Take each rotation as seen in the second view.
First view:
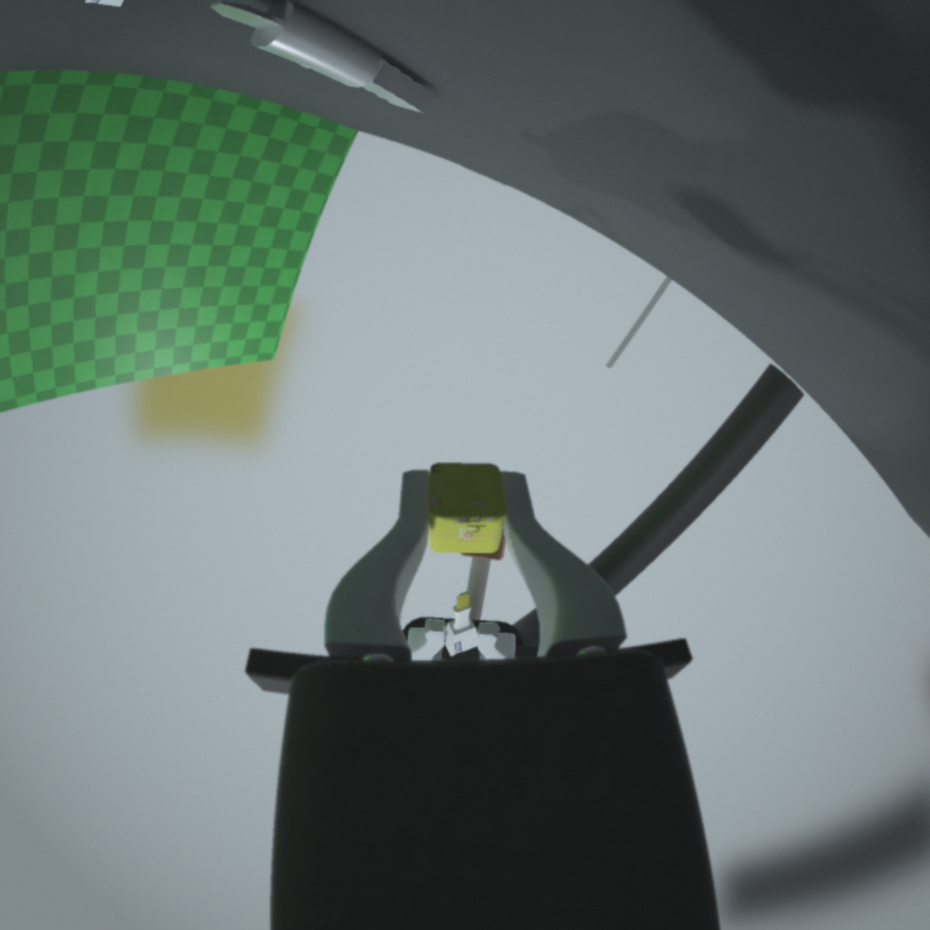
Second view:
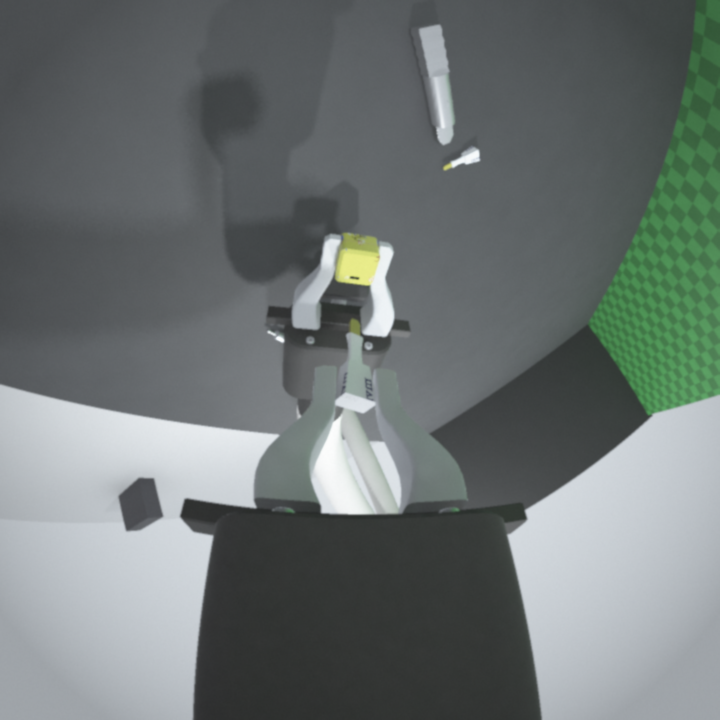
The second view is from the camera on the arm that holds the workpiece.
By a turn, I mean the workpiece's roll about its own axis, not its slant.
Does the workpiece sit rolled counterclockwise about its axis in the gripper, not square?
no
